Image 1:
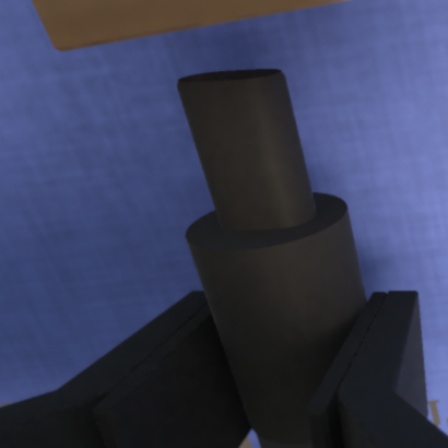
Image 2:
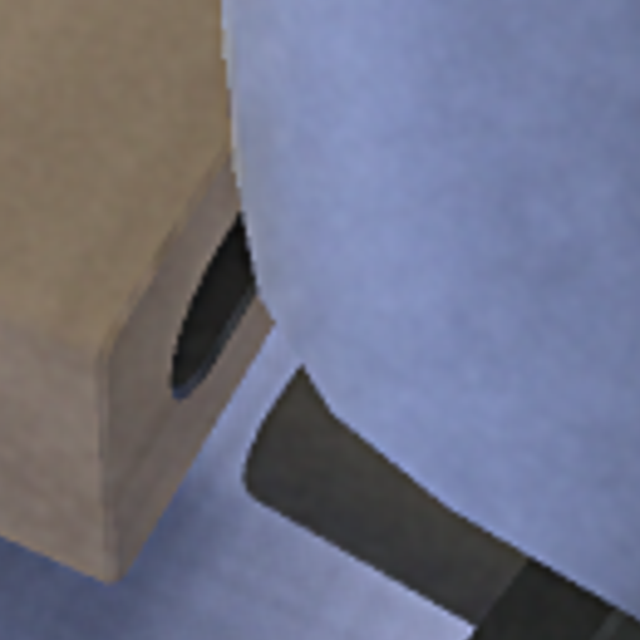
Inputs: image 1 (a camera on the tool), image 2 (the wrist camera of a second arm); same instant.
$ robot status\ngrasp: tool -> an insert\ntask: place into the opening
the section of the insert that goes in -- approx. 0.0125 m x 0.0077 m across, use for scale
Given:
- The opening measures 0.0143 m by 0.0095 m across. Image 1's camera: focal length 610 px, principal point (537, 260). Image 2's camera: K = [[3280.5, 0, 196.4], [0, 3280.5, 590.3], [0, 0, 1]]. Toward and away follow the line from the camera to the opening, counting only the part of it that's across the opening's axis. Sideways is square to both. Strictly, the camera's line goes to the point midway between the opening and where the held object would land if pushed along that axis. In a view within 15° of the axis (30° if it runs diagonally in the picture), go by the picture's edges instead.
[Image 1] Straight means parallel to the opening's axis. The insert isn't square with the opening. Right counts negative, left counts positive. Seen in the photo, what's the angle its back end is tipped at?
5°
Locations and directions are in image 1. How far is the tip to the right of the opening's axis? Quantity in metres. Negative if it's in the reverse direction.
-0.0028
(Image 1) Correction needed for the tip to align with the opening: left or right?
right
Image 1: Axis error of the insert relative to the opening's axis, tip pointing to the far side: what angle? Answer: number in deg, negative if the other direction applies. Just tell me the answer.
-4
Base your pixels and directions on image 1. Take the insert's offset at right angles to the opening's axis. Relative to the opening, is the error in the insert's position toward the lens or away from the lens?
Away from the lens
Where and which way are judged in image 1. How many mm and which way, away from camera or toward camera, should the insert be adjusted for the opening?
3.2 mm toward the camera.
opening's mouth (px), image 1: (238, 20)
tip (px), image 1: (230, 75)
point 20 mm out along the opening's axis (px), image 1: (295, 185)
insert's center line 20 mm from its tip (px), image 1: (271, 226)
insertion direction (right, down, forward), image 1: [-0.16, -0.89, -0.43]
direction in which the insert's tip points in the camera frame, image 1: [-0.05, -0.89, -0.45]
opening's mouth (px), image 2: (239, 269)
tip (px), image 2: (306, 390)
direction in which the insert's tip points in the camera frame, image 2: [-0.84, -0.49, 0.24]
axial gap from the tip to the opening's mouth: 0.0058 m
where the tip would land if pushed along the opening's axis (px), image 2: (204, 346)
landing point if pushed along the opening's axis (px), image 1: (211, 24)
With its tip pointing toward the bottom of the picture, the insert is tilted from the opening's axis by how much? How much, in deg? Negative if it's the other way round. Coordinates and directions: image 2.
-6
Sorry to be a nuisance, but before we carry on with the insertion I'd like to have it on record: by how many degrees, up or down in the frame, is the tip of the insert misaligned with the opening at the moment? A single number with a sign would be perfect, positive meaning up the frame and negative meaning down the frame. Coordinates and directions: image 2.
+6°
